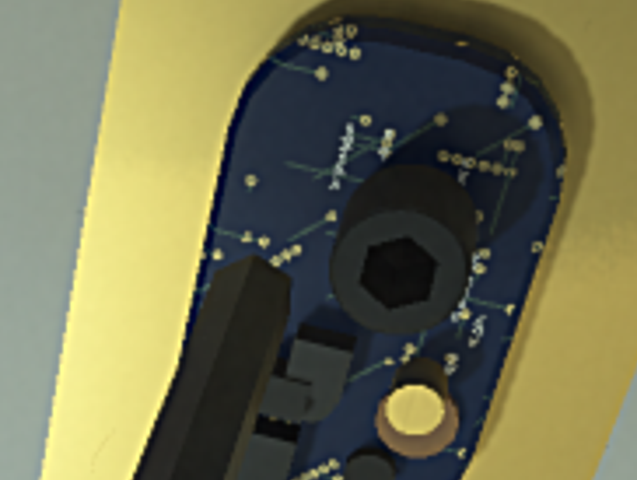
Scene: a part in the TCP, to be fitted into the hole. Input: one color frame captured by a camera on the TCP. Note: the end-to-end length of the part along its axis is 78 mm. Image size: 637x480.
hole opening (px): (398, 273)
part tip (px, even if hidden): (253, 291)
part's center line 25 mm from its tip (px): (194, 452)
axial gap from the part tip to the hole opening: 20.3 mm
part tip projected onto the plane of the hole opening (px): (291, 187)
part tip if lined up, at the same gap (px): (371, 384)
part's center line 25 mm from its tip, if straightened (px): (195, 453)
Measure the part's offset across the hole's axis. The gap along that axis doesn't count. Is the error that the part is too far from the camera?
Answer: No
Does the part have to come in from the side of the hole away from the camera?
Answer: No
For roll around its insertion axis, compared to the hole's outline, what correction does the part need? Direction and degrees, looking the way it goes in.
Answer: Clockwise 9°
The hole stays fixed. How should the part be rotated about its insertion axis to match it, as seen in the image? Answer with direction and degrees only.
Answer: clockwise 9 degrees
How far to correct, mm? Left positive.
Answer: -11.0 mm
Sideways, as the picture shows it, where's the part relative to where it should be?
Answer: Too far left
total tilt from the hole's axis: 0 degrees
